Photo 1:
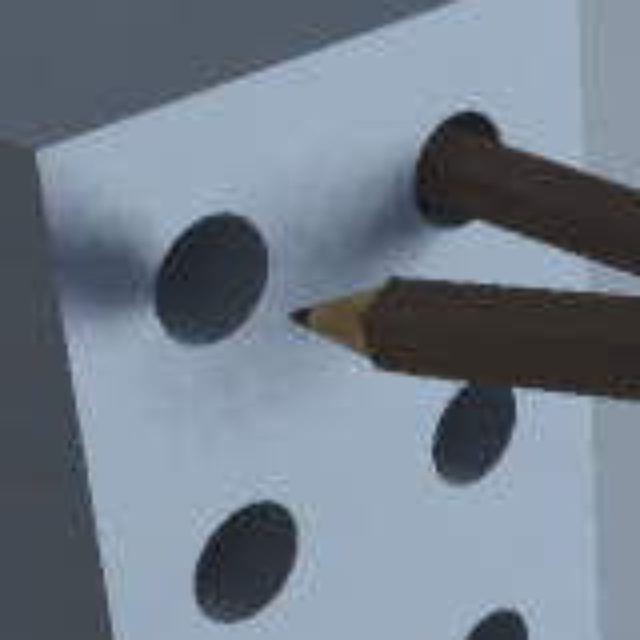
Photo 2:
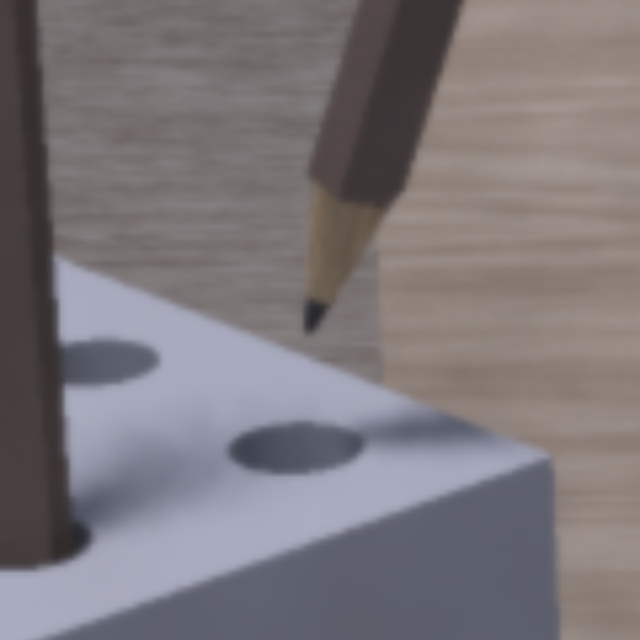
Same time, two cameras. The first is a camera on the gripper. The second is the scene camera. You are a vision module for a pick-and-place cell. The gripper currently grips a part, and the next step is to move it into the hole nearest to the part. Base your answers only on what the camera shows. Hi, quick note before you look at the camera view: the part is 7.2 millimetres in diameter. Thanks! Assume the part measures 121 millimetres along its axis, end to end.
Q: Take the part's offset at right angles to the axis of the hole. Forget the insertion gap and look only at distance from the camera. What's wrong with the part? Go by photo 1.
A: Too close to the camera.
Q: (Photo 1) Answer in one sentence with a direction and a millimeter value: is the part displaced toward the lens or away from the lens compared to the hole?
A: It is displaced 1.4 mm toward the lens.
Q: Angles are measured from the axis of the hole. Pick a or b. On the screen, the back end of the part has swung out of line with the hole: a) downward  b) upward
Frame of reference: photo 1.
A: b
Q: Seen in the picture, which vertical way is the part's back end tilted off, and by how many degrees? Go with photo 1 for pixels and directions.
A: Up, 9°
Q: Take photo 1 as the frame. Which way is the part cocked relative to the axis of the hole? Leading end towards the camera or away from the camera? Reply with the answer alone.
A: Away
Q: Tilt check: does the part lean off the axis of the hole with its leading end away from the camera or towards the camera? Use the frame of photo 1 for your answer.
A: Away
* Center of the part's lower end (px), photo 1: (294, 316)
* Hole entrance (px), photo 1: (212, 279)
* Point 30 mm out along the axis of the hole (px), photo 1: (560, 409)
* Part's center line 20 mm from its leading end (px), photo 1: (480, 334)
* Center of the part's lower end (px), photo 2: (309, 331)
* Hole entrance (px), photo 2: (295, 447)
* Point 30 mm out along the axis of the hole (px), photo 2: (273, 48)
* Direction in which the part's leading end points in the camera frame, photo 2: [-0.24, 0.88, 0.41]
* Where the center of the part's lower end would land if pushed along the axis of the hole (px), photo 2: (315, 445)
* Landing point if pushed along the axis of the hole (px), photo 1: (196, 279)
